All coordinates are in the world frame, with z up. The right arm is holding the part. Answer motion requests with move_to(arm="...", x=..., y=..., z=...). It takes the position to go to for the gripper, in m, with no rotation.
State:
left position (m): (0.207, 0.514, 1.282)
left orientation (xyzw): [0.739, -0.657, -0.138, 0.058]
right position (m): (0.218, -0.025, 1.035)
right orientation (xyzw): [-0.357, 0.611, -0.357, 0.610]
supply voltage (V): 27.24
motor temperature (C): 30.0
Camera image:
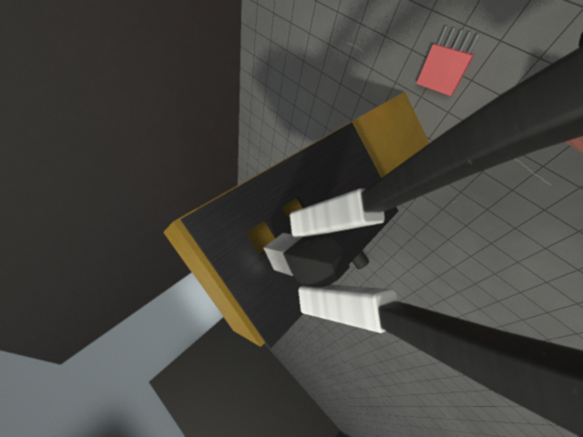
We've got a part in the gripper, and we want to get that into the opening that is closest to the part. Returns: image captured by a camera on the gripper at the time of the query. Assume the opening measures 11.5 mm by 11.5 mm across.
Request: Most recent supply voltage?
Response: 27.24 V
